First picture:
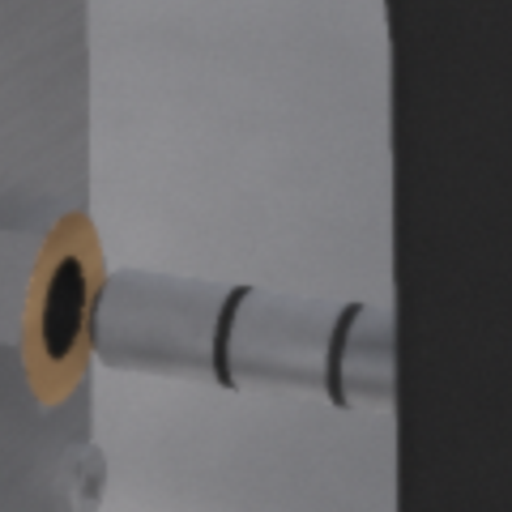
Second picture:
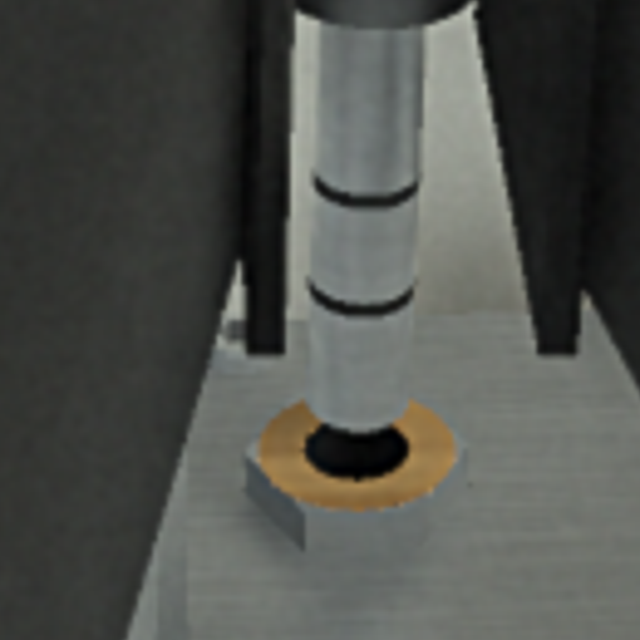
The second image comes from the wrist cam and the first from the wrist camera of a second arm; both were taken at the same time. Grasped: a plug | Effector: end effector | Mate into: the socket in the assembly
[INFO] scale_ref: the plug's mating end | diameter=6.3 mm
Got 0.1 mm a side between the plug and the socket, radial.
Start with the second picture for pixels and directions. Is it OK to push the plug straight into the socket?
Not yet. Swing the plug's back end 3° left, pivoting on its leading end. Then guide it straight in.
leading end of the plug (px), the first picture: [104, 315]
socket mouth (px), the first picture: [63, 308]
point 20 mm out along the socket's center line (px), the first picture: [362, 352]
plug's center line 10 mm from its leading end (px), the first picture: [249, 338]
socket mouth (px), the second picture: [356, 448]
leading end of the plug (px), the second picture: [356, 411]
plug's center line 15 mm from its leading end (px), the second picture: [364, 203]
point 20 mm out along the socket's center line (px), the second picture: [352, 170]
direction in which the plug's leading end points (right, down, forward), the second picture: [-0.02, 0.91, 0.41]
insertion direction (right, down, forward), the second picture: [0.03, 0.91, 0.41]
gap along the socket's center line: 2.8 mm
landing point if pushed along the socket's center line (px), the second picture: [357, 448]
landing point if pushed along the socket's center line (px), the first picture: [63, 309]
